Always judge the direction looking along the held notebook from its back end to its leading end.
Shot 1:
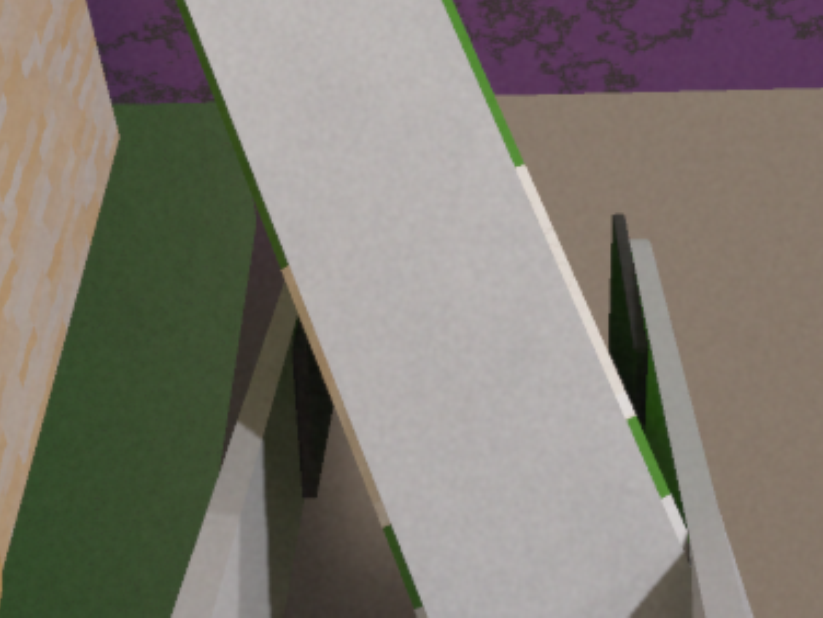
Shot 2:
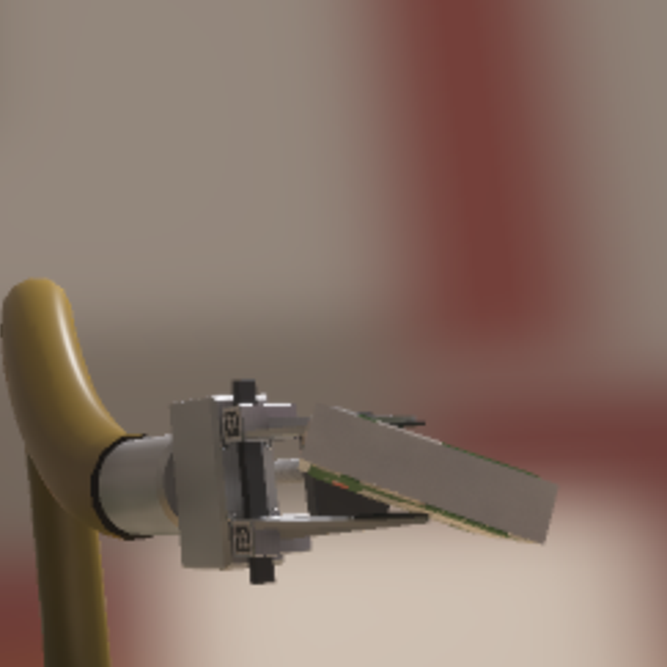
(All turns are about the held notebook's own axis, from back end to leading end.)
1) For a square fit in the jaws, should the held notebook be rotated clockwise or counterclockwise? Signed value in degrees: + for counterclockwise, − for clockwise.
-23
